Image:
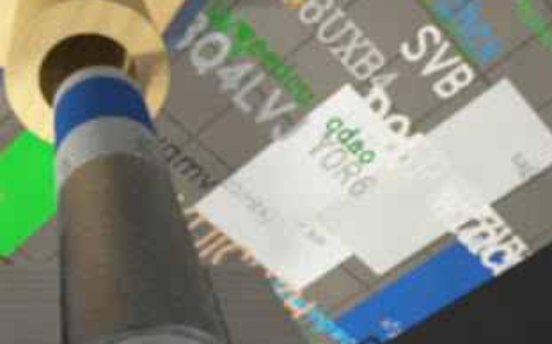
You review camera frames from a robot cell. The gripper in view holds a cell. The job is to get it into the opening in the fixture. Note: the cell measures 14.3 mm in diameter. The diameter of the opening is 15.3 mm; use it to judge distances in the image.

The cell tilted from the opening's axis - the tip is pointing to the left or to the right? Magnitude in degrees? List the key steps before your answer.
Tip at (98, 107)
30 mm back along its center line: (121, 231)
If it were straight, that would be at (117, 232)
The difference has a component of 4.1 px to the right
At about 9.01 px/mm, that's 4.1 / 9.01 = 0.5 mm
Its tail end leans asin(0.5 / 30) = 1° that way, so its tip points to the left
So: 1° left

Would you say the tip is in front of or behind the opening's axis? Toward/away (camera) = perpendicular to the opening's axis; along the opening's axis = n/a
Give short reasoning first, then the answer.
Tip at (98, 107), opening at (87, 78)
Gap along the axis ≈ 1.8 mm
Pushed straight in, it lands at (97, 101)
Its miss has a component of 24.1 px away from the viewer
Scale that way ≈ 5.7 px/mm
Offset = 24.1 / 5.7 = 4.2 mm
So: Behind

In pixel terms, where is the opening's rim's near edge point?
(80, 33)

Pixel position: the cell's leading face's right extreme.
(144, 100)

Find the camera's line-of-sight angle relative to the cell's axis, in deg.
28
